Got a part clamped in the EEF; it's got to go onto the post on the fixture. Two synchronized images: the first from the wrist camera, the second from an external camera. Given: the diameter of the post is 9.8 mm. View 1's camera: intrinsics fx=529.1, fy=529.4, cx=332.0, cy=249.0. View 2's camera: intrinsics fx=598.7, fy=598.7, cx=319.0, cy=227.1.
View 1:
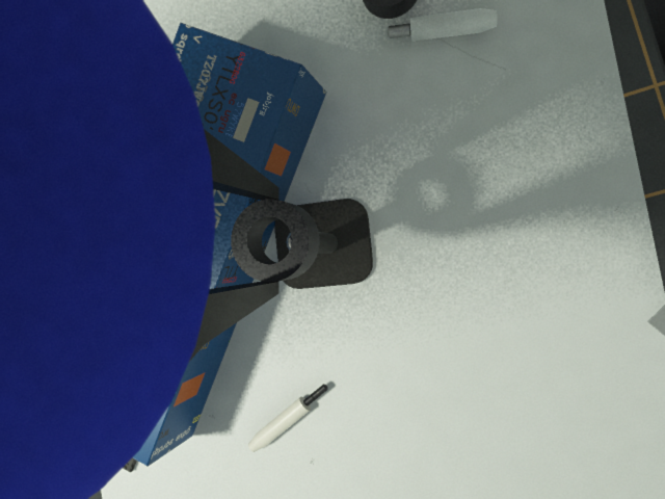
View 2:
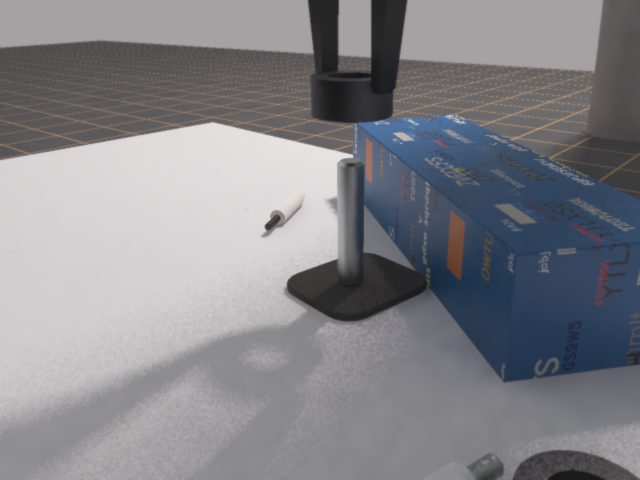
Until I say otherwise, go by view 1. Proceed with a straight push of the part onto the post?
Yes. It's lined up and straight, so push it straight on.
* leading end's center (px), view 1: (282, 241)
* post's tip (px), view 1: (297, 241)
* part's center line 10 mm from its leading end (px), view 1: (272, 240)
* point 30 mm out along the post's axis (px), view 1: (269, 240)
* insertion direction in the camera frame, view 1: [0.25, 0.00, 0.97]
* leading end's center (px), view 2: (351, 114)
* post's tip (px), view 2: (350, 160)
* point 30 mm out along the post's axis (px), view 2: (350, 73)
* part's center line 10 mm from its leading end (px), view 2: (351, 85)
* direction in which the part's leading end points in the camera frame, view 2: [0.01, 0.93, 0.36]
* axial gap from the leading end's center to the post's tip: 16 mm
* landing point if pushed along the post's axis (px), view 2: (351, 160)
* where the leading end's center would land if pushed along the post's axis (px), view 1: (296, 241)
